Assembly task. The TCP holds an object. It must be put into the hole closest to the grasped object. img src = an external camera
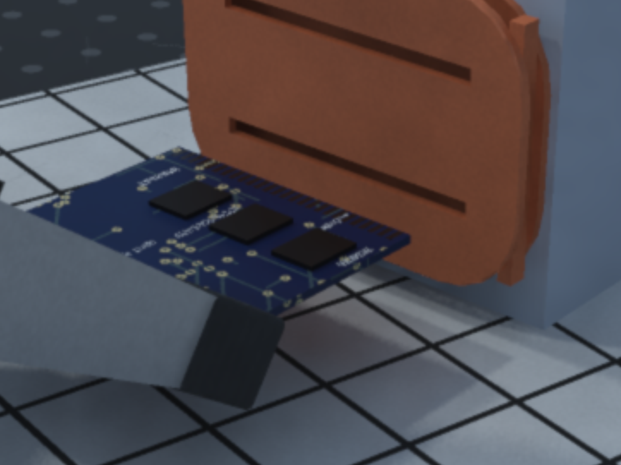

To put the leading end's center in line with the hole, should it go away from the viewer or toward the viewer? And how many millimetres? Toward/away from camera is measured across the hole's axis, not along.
0.1 mm away

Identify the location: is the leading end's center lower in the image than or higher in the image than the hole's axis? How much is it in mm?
0.3 mm lower
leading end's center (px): [291, 192]
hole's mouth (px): [342, 166]
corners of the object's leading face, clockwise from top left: [182, 147], [408, 233], [408, 241], [182, 155]
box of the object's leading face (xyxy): [182, 147, 408, 241]
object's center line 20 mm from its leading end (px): [211, 230]
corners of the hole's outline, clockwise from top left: [228, 116], [465, 202], [465, 219], [229, 132]
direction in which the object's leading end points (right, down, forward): [0.59, -0.41, 0.70]
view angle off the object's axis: 48 degrees
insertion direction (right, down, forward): [0.58, -0.41, 0.70]
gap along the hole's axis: 14.2 mm
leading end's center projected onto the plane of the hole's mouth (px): [343, 167]
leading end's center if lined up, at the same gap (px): [289, 191]
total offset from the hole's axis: 0.3 mm
